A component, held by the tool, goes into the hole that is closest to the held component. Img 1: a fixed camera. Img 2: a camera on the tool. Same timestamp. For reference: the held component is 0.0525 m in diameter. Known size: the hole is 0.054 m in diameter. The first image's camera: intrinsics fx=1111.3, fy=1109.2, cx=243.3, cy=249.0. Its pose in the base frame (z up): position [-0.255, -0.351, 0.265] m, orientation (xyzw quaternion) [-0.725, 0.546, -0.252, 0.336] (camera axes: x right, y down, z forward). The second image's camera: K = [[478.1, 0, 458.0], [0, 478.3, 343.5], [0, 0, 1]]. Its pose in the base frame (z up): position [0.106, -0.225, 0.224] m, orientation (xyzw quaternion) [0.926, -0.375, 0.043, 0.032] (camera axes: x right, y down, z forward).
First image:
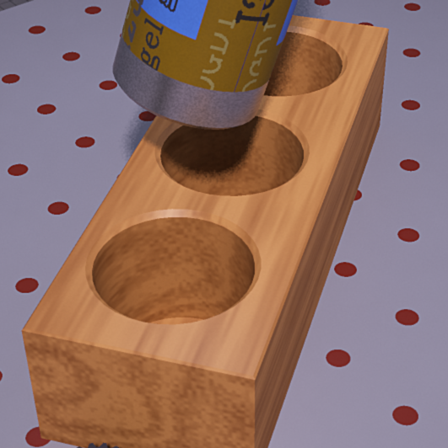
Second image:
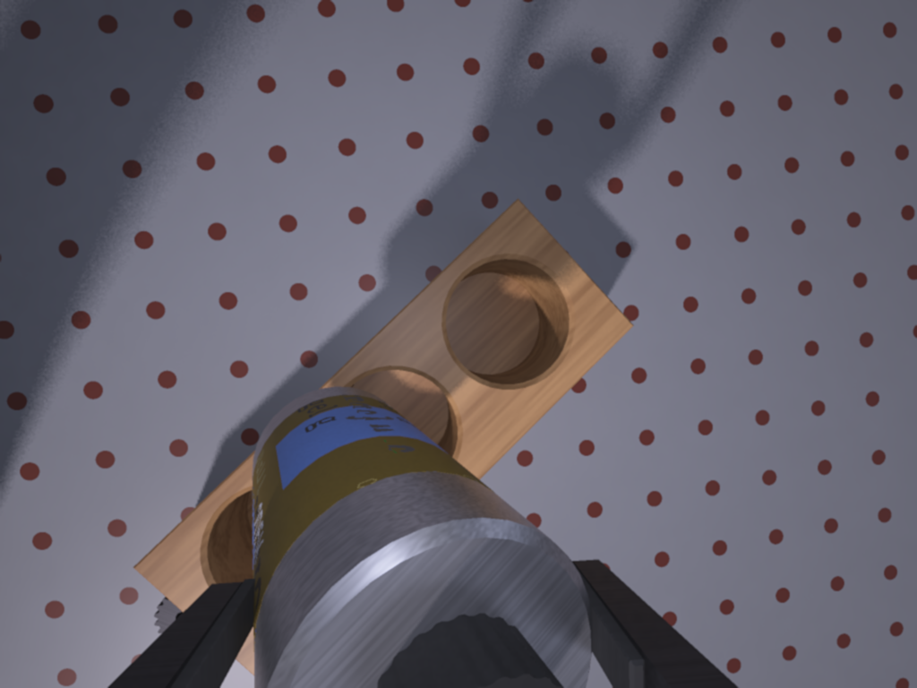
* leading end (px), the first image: [184, 90]
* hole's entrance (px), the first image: [232, 148]
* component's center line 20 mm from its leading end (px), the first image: [200, 40]
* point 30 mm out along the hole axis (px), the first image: [231, 80]
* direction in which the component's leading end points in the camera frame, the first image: [-0.30, 0.78, 0.55]
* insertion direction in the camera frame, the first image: [0.00, 0.76, 0.65]
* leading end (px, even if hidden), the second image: [334, 460]
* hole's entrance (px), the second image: [394, 434]
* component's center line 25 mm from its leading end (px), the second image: [348, 487]
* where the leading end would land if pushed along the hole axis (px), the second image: [346, 439]
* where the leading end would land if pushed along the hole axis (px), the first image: [188, 166]

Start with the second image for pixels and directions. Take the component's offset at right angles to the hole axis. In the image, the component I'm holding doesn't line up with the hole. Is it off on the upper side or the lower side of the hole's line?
lower

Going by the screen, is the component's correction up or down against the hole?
The correction is up on the screen.

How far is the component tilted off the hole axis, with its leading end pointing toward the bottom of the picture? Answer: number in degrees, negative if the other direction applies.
-4

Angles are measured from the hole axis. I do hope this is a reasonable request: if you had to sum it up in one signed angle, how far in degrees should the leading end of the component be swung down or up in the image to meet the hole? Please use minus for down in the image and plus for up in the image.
-4°

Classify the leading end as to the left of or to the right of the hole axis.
left

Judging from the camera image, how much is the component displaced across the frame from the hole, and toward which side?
19.4 mm toward the left

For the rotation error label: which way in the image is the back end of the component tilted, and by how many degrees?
Right, 17°

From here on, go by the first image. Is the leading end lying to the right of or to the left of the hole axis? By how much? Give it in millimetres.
16.5 mm left

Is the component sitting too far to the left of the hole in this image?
Yes
